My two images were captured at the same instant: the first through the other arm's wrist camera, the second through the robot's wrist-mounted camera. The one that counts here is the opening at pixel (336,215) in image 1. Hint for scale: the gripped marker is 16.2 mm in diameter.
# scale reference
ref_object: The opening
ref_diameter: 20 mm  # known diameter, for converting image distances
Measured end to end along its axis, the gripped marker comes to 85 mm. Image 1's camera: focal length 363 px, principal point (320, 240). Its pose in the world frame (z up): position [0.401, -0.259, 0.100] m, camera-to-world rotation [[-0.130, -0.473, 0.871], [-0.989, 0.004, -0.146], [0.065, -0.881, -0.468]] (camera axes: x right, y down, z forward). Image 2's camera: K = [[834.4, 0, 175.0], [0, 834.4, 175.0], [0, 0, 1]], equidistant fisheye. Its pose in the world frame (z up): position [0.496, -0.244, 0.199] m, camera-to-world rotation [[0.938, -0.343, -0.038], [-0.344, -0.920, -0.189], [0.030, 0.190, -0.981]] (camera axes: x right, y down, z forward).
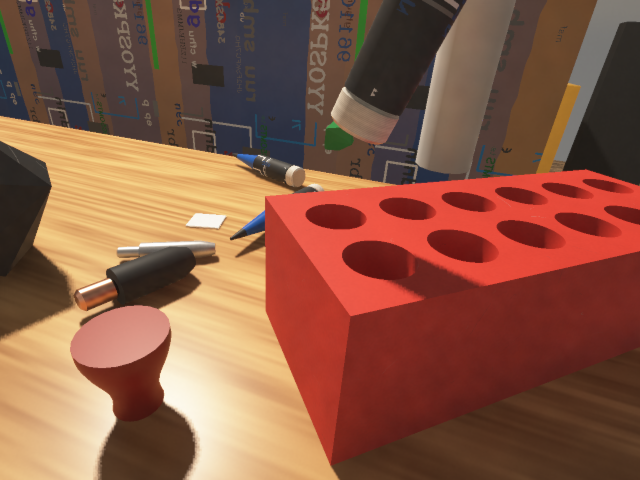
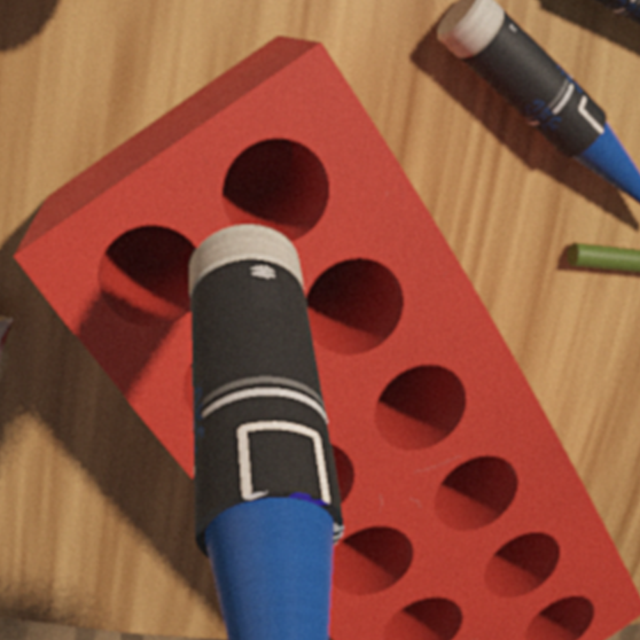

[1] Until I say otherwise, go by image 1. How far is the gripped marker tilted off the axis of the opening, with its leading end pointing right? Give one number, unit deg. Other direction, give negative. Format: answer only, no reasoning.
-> -21.2
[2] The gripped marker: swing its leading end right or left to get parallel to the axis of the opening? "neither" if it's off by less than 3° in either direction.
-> right
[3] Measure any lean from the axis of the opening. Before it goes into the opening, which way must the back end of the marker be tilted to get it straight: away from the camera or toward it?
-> The back end must be tilted 4.6° away from the camera.
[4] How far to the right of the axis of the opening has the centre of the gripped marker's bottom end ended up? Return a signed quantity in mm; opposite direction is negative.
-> 3.6
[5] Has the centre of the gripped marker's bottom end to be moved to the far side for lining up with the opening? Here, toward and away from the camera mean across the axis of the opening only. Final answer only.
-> yes
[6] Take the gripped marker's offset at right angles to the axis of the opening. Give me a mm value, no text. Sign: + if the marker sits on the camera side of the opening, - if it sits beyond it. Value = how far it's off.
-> 9.6
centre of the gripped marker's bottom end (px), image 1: (357, 130)
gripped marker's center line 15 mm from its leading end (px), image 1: (386, 73)
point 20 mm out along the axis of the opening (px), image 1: (341, 154)
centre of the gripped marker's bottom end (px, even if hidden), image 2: (243, 265)
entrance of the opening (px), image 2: (276, 191)
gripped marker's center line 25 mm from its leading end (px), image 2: (256, 389)
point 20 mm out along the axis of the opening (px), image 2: (295, 218)
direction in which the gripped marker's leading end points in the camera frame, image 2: [0.00, -0.54, 0.84]
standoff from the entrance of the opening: 29.4 mm
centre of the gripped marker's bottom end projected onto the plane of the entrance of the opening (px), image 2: (226, 217)
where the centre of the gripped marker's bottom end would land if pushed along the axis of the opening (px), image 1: (346, 230)
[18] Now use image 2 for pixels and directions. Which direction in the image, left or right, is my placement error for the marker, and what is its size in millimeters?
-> Left, 9.1 mm
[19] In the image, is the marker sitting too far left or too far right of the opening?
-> Left
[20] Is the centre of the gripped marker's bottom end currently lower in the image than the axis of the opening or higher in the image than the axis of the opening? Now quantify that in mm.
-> lower, 4.8 mm
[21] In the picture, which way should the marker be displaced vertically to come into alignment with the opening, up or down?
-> Up
